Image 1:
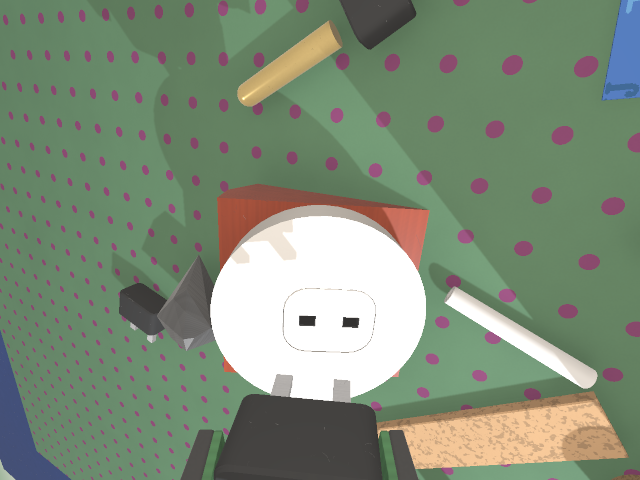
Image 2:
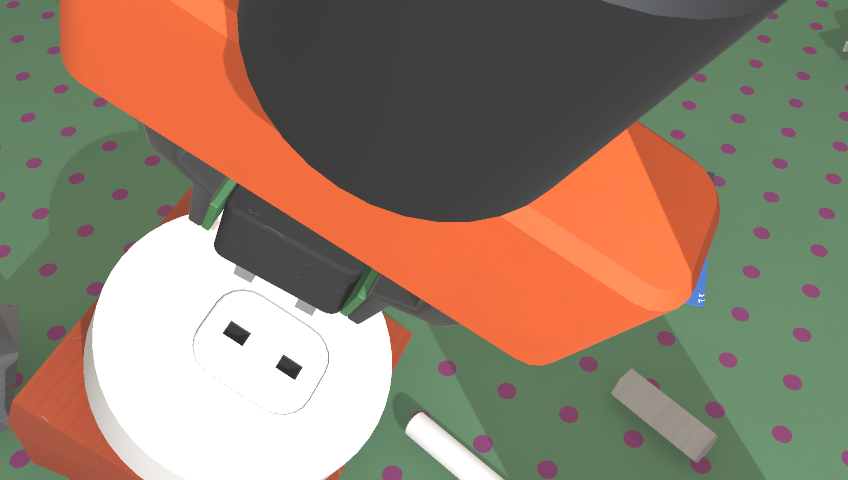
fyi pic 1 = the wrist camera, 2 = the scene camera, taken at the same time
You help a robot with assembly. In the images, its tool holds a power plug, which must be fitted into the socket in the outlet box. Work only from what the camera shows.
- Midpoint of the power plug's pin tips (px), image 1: [313, 380]
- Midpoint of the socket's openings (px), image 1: [329, 321]
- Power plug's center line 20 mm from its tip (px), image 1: [307, 425]
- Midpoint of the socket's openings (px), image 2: [263, 350]
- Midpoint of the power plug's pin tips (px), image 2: [275, 291]
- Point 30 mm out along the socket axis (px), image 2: [289, 316]
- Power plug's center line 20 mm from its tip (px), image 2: [289, 258]
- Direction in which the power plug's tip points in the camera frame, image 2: [-0.33, 0.55, 0.77]
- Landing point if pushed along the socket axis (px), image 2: [242, 338]
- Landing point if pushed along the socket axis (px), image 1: [312, 321]
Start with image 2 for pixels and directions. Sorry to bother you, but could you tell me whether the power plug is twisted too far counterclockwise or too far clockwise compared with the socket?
Counterclockwise
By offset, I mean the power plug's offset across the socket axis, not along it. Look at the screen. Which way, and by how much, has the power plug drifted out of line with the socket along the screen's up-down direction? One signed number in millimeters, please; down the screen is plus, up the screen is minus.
-3.2 mm
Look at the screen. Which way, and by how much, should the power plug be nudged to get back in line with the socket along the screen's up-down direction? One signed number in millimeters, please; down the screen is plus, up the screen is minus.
+3.2 mm
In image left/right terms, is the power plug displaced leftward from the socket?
Yes
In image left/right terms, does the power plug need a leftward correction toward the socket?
No
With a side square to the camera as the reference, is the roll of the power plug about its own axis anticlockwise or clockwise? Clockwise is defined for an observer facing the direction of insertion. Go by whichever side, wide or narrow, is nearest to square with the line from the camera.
Clockwise
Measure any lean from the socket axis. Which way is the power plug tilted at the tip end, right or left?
Right
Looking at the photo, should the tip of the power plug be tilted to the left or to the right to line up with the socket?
To the left.
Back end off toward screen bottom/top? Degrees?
Toward screen top, 4°
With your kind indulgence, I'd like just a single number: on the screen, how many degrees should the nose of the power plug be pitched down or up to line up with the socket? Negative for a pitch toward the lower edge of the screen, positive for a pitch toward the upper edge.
+4°
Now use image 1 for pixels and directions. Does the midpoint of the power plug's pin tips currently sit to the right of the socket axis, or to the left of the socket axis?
Left
